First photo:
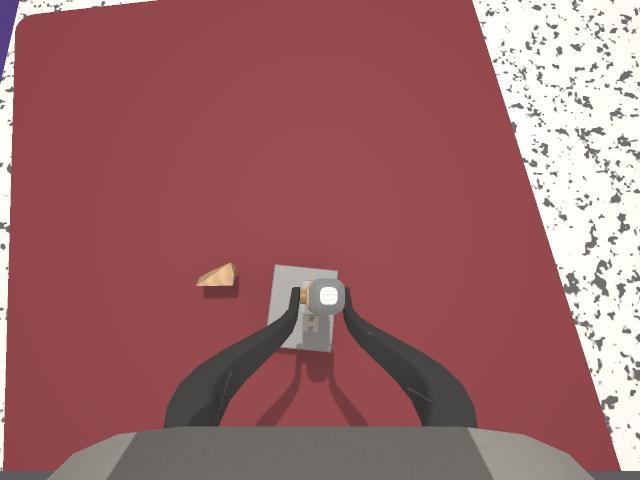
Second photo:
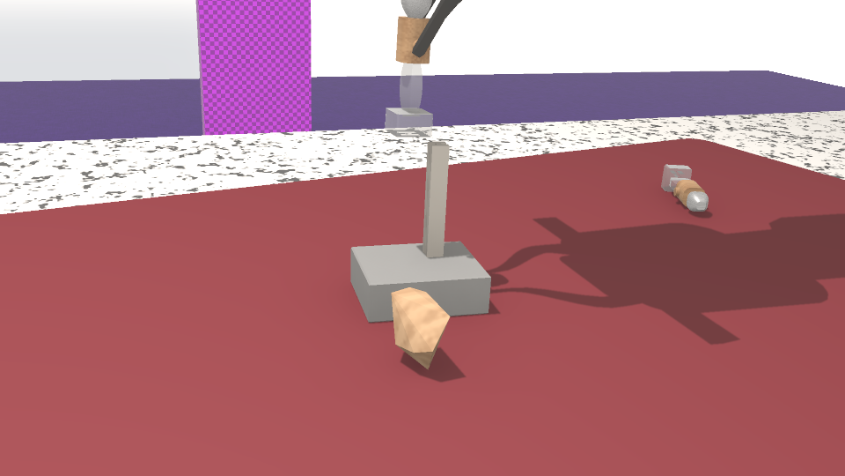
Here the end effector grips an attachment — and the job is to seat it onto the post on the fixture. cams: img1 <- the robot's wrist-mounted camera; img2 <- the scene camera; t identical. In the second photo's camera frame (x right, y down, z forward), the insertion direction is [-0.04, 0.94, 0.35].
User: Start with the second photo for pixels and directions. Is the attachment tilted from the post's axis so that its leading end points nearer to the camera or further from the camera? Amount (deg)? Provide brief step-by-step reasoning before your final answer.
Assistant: If it were straight, the attachment would be seen about 77° from end-on
It's seen about 80° from end-on
Its rear end leans 80 - 77 = 3° further from the camera, so its leading end points nearer to the camera
=> nearer, 3°
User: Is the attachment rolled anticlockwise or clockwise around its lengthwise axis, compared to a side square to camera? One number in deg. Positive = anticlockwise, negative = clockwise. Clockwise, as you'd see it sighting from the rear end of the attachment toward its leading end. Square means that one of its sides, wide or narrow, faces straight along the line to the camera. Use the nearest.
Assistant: +20
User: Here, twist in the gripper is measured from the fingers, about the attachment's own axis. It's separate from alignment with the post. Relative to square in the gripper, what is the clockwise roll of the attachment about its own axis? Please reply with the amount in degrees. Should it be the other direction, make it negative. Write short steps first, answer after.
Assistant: Across its leading end, its midline runs from [390, 133] to [425, 133]
Square in the fingers, that would run from [390, 133] to [425, 133]
So it's rolled about 0°
=> 0
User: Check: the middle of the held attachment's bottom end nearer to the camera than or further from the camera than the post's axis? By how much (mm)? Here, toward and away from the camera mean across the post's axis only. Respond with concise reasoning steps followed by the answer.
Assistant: Leading end at [407, 133], post at [438, 143]
Gap along the axis ≈ 4.1 mm
Pushed straight on, it lands at [407, 143]
Its miss has a component of 0.7 px nearer to the camera
Scale that way ≈ 0.56 px/mm
Offset = 0.7 / 0.56 = 1.2 mm
=> nearer, 1.2 mm
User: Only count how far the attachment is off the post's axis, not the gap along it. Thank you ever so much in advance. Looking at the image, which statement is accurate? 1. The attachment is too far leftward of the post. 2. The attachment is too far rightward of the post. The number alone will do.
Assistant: 1
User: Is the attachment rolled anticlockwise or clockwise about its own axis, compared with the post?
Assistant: anticlockwise
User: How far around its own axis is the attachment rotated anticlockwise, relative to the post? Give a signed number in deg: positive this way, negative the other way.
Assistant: +6
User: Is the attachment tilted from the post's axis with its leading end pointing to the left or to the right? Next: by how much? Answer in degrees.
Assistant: left, 1°
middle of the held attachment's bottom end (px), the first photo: [318, 297]
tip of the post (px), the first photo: [310, 323]
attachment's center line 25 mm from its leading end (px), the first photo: [321, 297]
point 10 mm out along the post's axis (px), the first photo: [310, 324]
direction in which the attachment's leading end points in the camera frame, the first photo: [-0.06, 0.18, 0.98]
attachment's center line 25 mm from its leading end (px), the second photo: [411, 73]
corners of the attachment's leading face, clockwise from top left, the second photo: [384, 129], [419, 129], [432, 137], [396, 137]
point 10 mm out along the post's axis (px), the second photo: [439, 120]
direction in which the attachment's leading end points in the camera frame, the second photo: [-0.07, 0.95, 0.31]
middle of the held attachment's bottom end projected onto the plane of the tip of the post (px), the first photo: [318, 297]
